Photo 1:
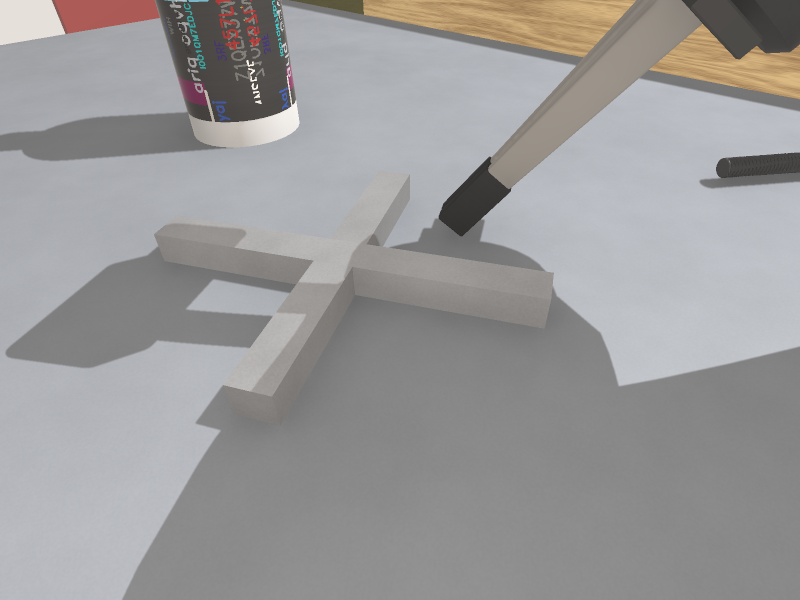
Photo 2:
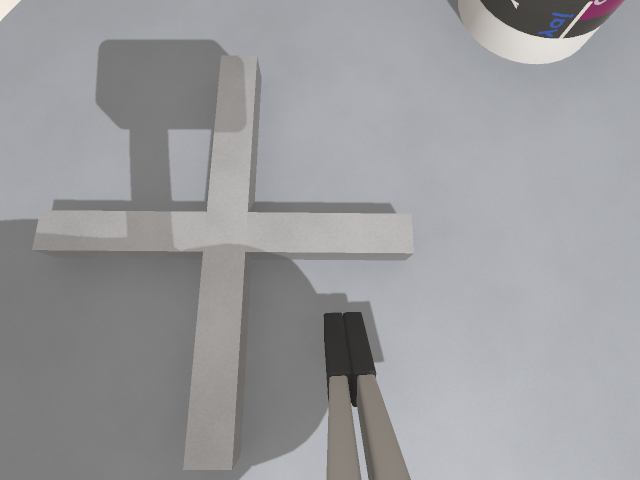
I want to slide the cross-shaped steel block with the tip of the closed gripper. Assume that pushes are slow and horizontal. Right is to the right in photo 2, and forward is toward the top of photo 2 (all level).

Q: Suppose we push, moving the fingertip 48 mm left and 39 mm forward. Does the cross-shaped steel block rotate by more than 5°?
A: No.
